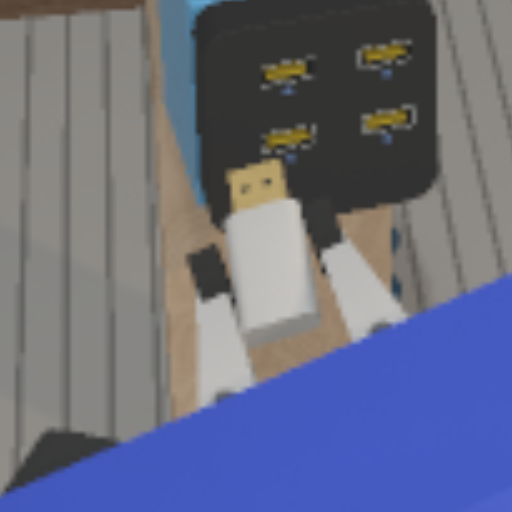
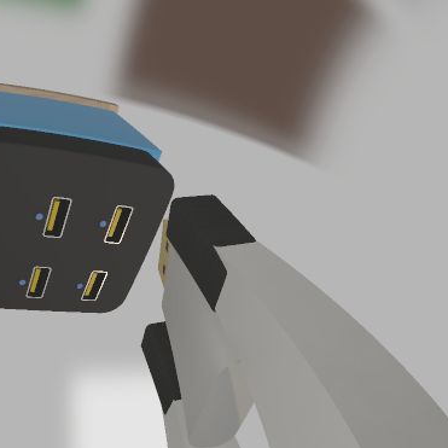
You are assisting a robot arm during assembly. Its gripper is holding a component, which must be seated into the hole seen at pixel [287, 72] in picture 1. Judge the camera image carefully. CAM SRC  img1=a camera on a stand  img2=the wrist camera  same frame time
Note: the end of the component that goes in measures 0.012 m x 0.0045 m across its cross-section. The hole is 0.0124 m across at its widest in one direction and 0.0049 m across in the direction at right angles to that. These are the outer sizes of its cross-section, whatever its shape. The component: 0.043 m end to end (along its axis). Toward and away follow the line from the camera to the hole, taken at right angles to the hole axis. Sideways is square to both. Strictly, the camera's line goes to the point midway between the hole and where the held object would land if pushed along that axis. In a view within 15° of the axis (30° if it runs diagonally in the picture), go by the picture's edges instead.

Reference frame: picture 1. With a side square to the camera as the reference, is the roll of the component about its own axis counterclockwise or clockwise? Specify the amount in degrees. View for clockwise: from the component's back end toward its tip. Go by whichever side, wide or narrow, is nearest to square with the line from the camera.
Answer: Hard to tell from this view: somewhere between 1° clockwise and 28° counterclockwise. I'd look again from closer, or from another side.
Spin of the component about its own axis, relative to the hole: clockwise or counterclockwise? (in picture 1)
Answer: Counterclockwise
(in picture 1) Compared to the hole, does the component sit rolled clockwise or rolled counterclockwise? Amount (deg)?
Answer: Counterclockwise, 15°
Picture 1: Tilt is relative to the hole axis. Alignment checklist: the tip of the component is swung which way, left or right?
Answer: right
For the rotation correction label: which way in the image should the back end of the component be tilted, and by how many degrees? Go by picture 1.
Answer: Right, 9°
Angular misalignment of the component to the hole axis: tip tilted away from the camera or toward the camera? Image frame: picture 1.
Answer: Toward
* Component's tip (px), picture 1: (255,170)
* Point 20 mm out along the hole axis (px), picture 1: (306,120)
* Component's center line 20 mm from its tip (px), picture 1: (267,243)
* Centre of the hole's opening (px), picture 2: (118,225)
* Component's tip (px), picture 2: (170,244)
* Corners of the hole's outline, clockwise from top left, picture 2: (117,206), (132,208), (118,242), (104,241)
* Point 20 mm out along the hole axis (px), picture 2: (143,268)
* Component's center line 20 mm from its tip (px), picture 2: (193,301)
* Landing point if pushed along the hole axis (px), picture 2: (122,180)
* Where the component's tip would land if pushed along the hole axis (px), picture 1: (228,95)
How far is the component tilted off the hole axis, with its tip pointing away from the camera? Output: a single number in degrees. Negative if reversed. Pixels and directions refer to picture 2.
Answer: +16
